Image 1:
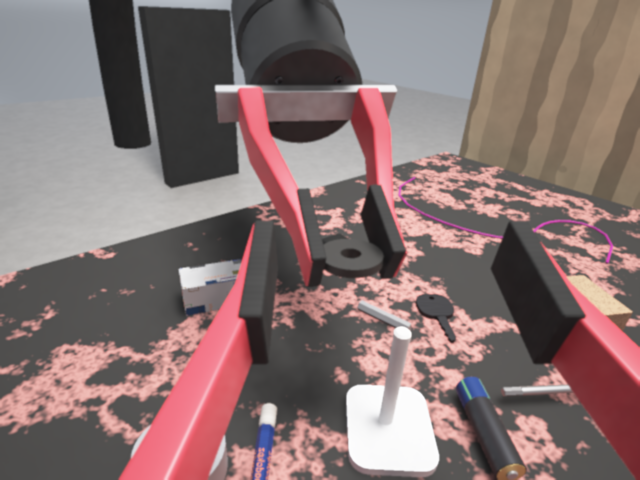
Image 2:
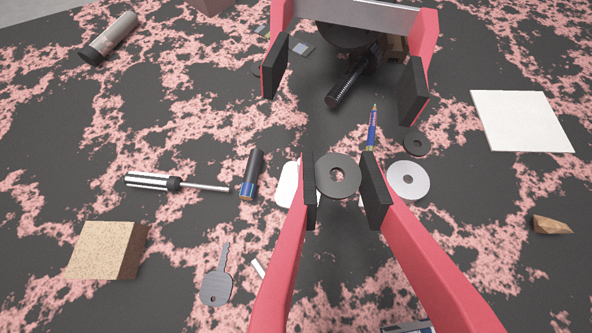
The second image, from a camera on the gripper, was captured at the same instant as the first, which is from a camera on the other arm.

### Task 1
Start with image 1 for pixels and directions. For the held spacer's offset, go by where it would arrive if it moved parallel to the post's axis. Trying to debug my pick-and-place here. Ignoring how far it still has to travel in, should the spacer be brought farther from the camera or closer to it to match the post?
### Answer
Closer

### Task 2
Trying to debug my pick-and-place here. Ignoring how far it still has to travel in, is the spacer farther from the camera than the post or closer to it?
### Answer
Farther

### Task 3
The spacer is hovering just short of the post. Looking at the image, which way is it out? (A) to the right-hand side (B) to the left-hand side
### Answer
B

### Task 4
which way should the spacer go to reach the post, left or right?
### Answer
right

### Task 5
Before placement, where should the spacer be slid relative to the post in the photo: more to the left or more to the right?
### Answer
It should be slid more to the right.

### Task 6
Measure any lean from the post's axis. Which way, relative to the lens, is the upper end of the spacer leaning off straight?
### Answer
Away from the lens

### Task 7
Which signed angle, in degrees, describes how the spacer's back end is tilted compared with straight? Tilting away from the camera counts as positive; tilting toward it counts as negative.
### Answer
+2°
